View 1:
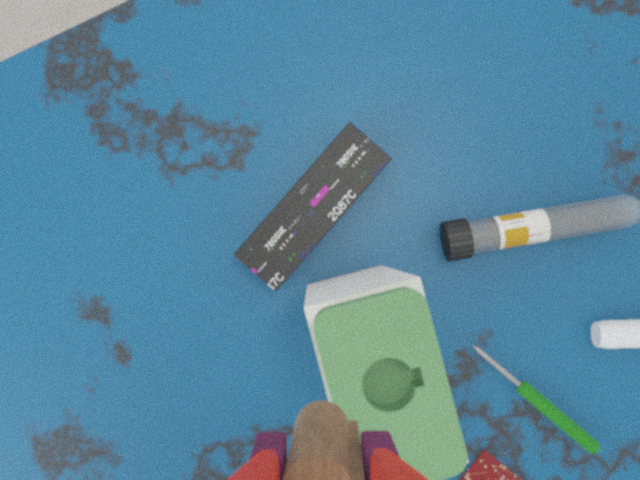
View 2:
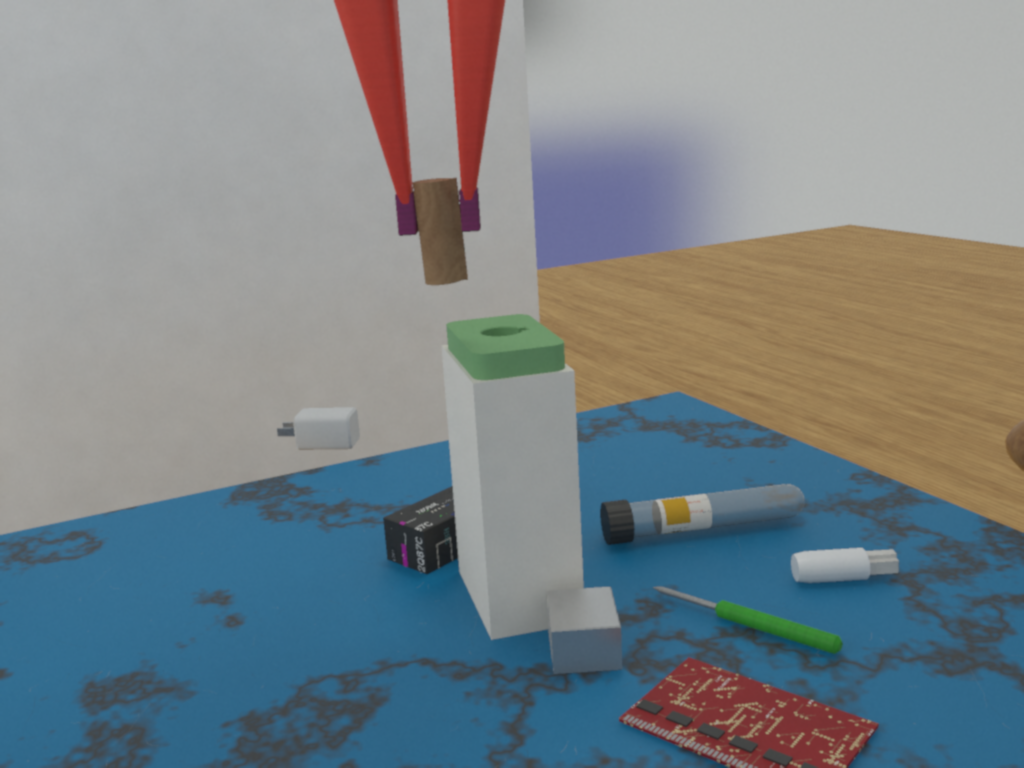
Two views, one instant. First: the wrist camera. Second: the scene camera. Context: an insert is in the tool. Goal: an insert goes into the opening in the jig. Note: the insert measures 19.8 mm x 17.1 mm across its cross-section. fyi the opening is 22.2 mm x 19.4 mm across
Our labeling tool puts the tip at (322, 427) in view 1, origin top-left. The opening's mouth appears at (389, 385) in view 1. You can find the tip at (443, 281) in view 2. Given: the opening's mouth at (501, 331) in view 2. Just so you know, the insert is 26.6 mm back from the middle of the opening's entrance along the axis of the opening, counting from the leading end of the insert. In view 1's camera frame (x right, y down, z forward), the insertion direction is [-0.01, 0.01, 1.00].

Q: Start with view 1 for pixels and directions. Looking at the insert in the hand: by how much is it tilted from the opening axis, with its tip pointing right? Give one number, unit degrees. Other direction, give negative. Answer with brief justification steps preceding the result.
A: Tip at (322, 427)
30 mm back along its center line: (319, 465)
If it were straight, that would be at (323, 463)
The difference has a component of 4.9 px left
At about 3.81 px/mm, that's 4.9 / 3.81 = 1.3 mm
Its rear end leans asin(1.3 / 30) = 2° that way, so its tip points right
So: 2
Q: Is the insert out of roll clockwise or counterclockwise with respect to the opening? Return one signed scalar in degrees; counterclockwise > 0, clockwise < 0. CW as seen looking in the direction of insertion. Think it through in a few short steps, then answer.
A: Across its tip, its midline runs from (290, 427) to (353, 427)
Matched to the opening, that would run from (291, 434) to (352, 419)
So it's rolled about 14° clockwise
So: -14
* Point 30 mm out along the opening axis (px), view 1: (402, 408)
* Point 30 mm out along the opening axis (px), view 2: (497, 268)
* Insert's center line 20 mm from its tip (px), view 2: (438, 238)
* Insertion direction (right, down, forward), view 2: [0.06, 0.96, 0.28]
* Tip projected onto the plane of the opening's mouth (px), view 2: (448, 337)
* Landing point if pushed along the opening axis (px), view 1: (320, 403)
